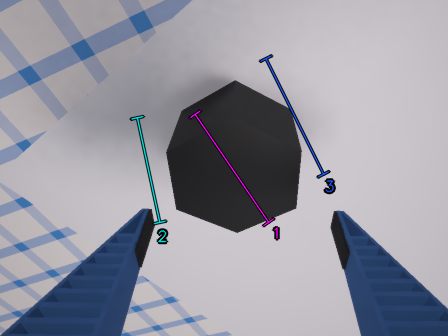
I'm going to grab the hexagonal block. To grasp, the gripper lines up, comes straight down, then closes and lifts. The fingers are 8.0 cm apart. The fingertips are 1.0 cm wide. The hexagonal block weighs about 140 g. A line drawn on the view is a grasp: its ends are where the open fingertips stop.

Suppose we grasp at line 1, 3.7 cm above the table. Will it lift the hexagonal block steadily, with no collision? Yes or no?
Yes
